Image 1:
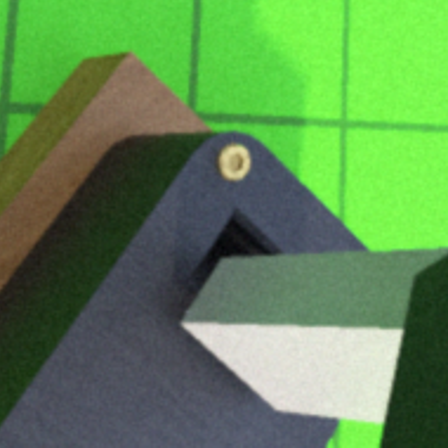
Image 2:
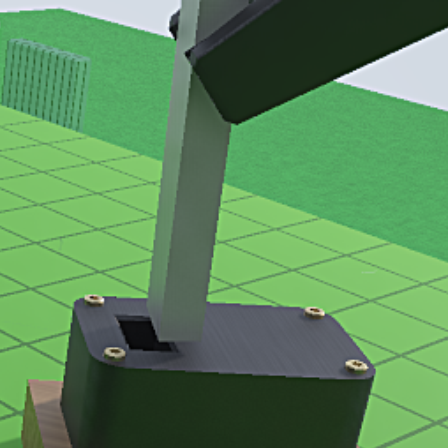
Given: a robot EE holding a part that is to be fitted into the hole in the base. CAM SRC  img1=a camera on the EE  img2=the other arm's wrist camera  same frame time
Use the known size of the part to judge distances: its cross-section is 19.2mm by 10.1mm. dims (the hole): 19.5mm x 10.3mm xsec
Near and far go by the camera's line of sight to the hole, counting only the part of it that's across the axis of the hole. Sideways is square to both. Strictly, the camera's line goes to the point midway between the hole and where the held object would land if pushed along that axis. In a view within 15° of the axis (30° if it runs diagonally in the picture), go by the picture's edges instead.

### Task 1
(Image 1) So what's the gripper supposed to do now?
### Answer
Swing the part's back end 5 degrees toward the bottom of the picture, pivoting on its tip. Move the part 5.8 mm toward the top of the picture and 2.6 mm further from the camera. Then slide it straight in.

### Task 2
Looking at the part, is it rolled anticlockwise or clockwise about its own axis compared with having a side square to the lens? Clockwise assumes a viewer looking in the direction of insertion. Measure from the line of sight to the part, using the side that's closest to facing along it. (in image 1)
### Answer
clockwise

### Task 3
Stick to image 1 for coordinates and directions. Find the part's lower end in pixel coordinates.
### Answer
(249, 333)

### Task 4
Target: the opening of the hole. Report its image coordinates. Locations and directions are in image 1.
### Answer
(261, 290)

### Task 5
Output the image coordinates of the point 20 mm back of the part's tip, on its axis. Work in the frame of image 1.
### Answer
(335, 337)

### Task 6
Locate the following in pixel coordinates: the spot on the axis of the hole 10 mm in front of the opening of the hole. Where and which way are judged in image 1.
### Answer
(302, 296)

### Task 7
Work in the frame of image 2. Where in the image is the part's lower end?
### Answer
(173, 323)

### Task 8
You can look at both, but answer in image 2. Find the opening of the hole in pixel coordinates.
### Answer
(145, 332)

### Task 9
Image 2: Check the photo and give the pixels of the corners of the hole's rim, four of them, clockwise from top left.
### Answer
(117, 316), (158, 318), (174, 350), (131, 348)

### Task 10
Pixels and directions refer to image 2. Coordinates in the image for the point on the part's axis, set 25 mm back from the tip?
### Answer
(185, 226)

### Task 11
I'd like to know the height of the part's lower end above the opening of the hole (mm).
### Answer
2.9

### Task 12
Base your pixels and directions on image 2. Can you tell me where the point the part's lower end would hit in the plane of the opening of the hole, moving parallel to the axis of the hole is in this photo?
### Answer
(171, 333)

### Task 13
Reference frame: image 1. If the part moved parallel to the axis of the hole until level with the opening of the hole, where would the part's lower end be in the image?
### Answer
(238, 331)
